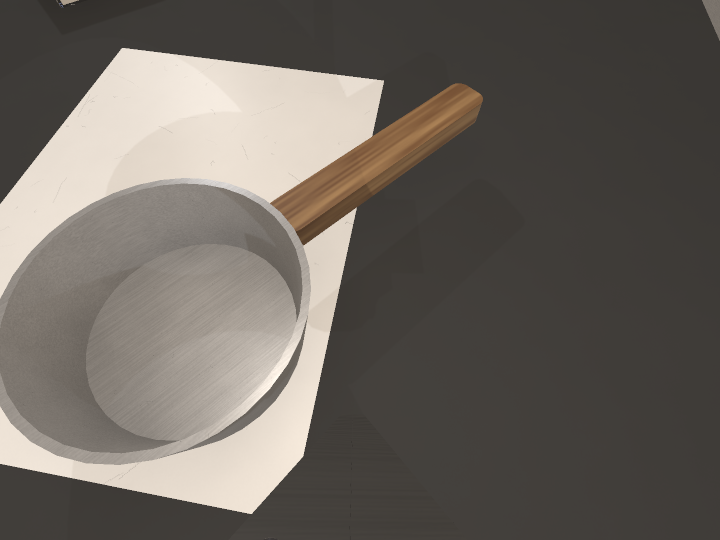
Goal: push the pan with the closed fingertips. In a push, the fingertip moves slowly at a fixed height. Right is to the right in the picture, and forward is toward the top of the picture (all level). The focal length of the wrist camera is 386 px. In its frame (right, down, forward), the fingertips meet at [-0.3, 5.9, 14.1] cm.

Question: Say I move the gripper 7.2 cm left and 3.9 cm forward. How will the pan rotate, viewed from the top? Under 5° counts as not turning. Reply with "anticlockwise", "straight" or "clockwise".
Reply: clockwise

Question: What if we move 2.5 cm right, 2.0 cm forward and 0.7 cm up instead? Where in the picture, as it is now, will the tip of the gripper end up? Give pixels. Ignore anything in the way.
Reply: [418, 370]

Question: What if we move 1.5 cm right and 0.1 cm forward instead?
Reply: [392, 429]
